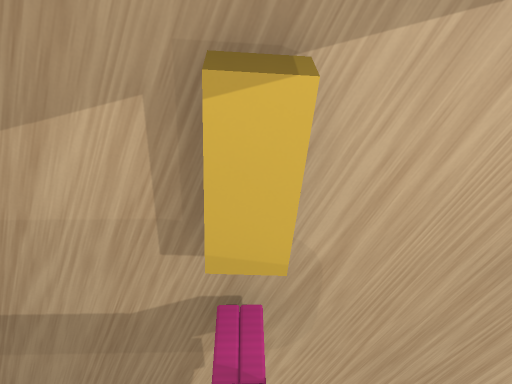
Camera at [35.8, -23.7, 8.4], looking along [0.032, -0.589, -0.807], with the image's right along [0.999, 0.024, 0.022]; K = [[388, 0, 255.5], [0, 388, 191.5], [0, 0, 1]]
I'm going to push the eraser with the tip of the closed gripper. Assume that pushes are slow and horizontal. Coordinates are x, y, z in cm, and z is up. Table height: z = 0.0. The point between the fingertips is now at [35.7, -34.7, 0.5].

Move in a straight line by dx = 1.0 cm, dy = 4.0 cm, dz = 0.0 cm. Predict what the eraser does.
It slides, and turns counterclockwise by about 10° (seen from above).

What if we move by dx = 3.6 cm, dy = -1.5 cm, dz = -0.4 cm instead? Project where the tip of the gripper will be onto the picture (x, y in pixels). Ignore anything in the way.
[339, 334]

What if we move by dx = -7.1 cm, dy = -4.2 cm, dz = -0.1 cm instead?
[57, 382]

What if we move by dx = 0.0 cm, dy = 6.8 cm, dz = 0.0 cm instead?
[240, 136]
